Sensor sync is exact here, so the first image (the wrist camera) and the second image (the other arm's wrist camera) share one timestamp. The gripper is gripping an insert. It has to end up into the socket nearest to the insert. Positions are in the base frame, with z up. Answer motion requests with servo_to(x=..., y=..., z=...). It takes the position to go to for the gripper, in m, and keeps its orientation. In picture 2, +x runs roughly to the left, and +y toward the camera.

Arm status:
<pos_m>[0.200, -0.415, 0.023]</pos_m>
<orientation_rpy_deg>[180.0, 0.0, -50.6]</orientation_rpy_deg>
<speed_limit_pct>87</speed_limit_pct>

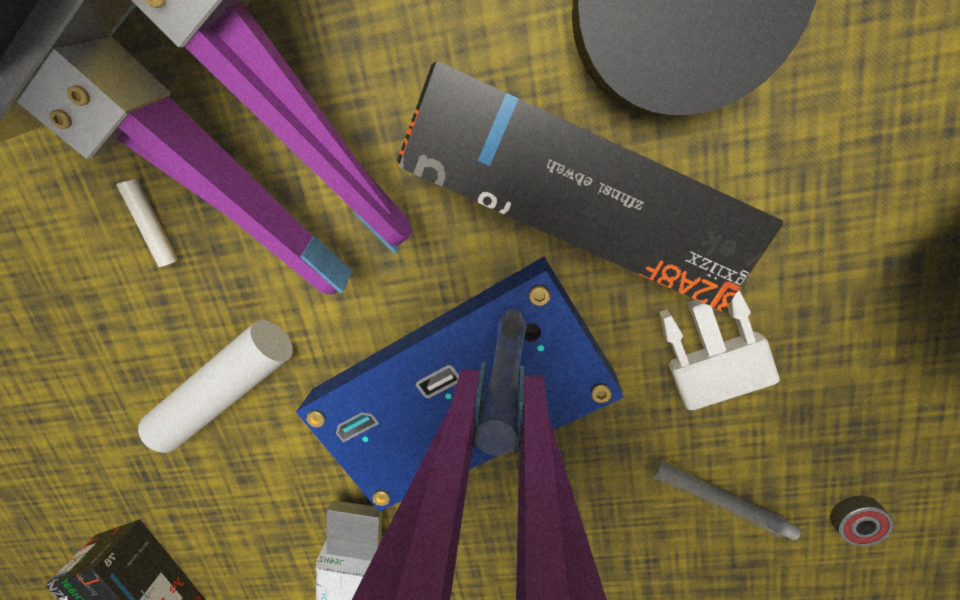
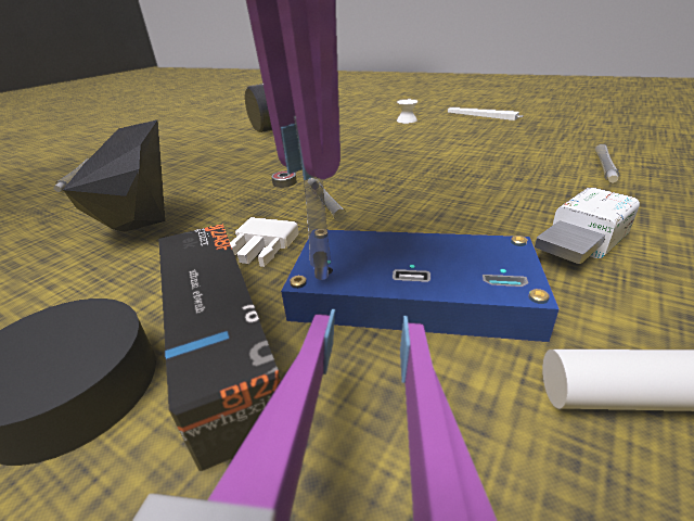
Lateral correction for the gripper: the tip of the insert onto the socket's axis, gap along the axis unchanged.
servo_to(x=0.199, y=-0.423, z=0.023)
